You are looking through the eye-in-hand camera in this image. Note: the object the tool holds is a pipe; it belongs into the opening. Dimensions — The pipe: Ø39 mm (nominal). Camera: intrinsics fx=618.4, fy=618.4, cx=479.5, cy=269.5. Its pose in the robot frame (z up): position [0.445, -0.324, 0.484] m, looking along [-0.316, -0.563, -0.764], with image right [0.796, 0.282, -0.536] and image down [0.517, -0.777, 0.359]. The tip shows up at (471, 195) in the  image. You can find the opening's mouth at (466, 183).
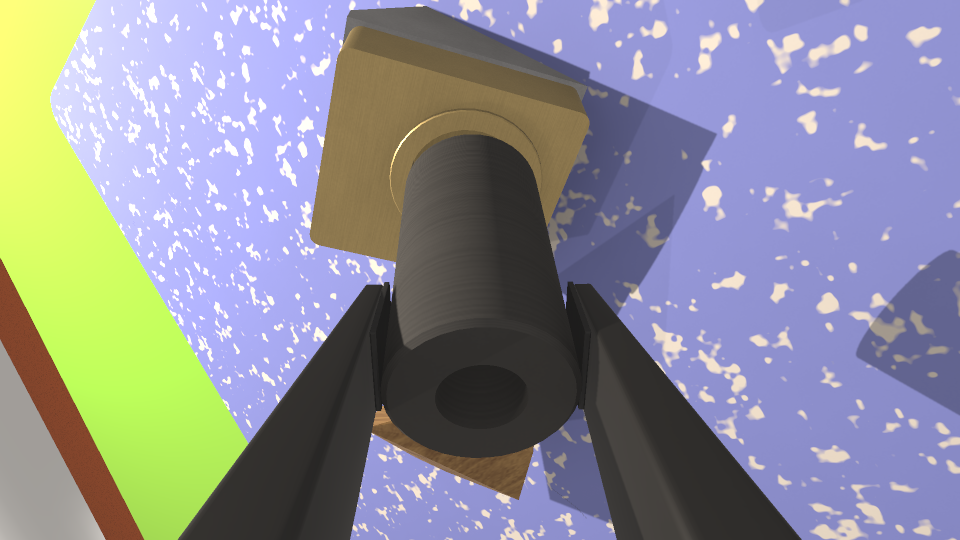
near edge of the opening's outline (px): (465, 130)
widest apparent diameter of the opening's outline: 114 px
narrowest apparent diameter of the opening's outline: 101 px
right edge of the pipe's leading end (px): (536, 194)
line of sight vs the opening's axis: 28°
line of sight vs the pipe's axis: 30°
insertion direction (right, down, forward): [-0.02, -0.59, 0.81]
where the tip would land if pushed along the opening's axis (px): (470, 144)
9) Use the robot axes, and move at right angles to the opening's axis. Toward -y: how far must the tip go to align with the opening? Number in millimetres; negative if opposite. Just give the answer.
15.0
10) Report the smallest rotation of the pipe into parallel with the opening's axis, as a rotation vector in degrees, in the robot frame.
[0, -1, 0]
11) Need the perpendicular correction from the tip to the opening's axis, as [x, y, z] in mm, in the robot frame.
[2.4, -15.0, -1.7]
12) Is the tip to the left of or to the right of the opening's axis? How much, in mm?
right, 1.5 mm
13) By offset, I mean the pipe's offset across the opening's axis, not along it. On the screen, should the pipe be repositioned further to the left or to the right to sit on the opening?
It should be repositioned further to the left.
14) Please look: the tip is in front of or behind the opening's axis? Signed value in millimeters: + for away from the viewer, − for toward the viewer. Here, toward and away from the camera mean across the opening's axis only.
-15.2
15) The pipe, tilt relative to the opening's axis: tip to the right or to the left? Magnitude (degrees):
left, 1°
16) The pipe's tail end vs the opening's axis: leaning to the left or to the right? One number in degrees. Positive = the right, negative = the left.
1
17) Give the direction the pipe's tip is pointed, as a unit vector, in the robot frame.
[-0.59, 0.00, -0.81]
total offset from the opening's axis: 15.3 mm
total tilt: 1°
